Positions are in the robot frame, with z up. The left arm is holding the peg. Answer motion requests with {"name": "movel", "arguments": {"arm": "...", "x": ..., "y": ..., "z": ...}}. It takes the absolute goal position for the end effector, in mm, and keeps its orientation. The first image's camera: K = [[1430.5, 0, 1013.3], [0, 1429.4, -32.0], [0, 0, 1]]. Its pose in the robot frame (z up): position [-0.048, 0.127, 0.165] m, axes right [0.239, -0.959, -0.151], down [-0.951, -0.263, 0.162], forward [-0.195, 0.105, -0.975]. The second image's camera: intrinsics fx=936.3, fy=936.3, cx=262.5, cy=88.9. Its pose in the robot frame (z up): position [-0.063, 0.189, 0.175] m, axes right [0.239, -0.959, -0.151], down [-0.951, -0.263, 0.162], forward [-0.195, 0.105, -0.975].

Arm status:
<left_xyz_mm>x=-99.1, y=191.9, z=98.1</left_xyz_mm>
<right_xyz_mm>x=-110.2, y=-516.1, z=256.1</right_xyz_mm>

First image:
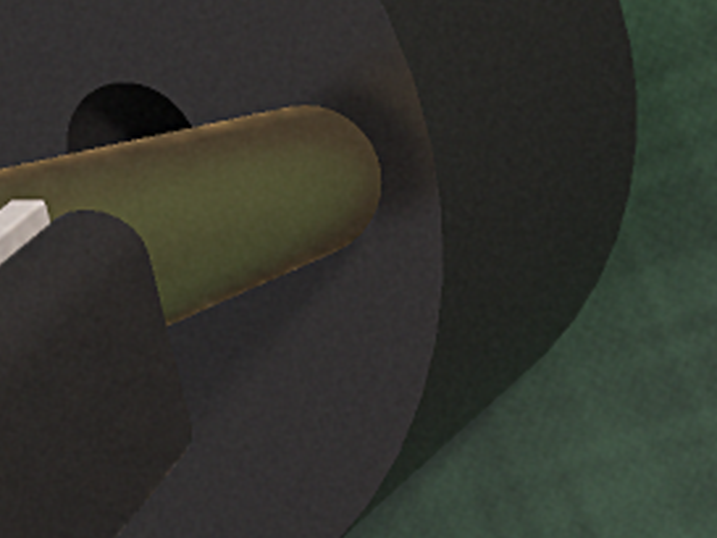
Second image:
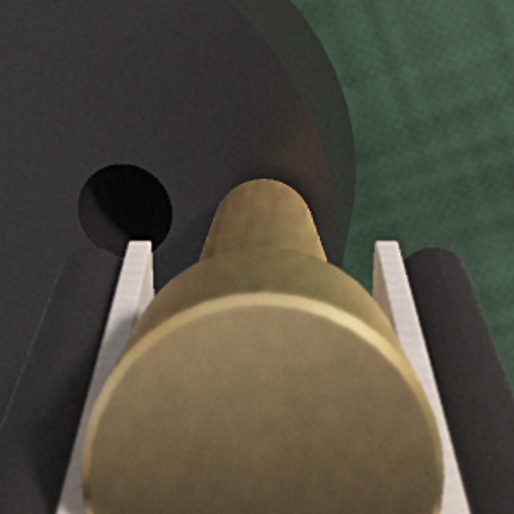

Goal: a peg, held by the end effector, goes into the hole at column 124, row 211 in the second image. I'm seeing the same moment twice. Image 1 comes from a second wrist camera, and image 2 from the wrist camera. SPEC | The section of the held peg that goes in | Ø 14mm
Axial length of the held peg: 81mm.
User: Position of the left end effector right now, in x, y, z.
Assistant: x=-99.1, y=191.9, z=98.1

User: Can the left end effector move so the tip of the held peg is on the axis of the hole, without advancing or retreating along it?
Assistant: {"name": "movel", "arguments": {"arm": "left", "x": -104.1, "y": 212.7, "z": 98.1}}

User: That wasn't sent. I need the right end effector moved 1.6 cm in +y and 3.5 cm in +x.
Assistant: {"name": "movel", "arguments": {"arm": "right", "x": -75.2, "y": -500.1, "z": 256.1}}
